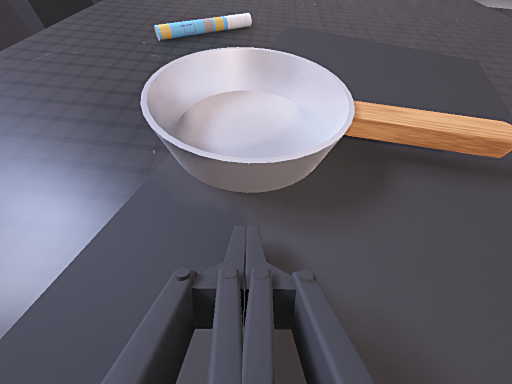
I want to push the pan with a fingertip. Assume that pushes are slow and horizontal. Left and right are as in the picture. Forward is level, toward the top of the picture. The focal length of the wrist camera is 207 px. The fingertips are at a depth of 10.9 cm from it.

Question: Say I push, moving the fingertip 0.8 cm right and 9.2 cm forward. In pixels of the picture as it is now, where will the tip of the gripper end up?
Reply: (259, 130)

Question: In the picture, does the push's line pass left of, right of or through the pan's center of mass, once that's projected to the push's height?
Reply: Through it

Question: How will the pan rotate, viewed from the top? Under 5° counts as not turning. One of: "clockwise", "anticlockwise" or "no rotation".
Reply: no rotation
